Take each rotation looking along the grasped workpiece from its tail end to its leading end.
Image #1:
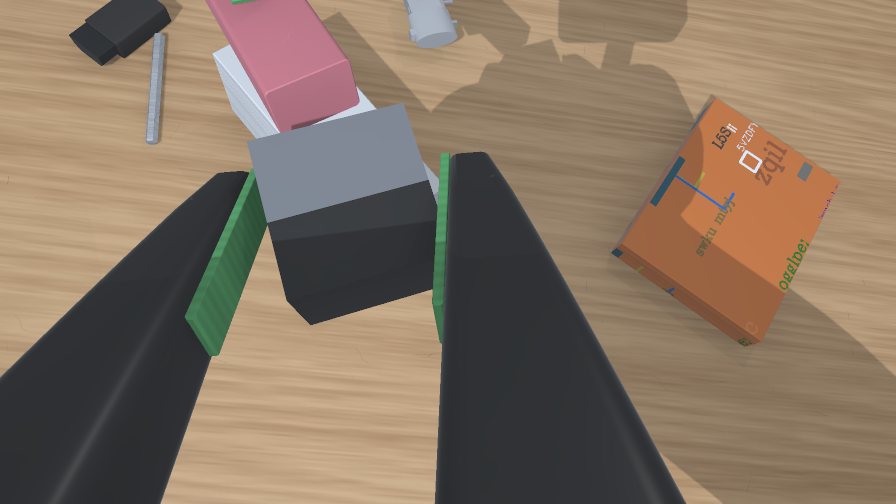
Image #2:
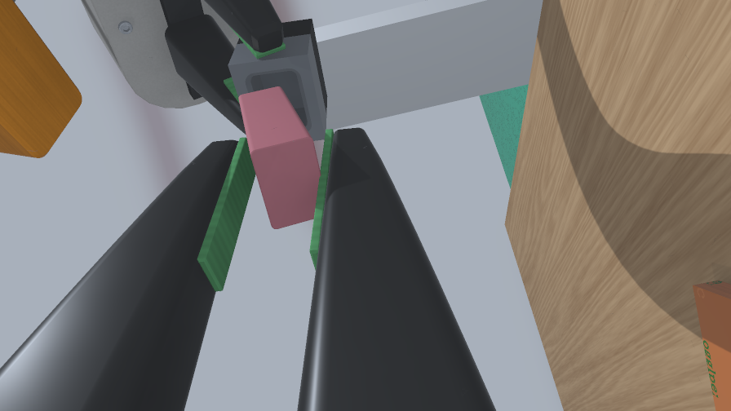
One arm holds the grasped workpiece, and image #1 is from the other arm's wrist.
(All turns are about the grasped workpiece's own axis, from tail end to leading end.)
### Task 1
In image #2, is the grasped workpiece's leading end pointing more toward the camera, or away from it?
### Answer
Away

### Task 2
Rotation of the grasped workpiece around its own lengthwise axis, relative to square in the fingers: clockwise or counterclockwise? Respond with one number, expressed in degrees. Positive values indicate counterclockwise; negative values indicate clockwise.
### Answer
3

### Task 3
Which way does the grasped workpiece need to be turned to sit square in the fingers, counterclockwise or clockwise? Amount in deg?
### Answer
Clockwise, 3 degrees
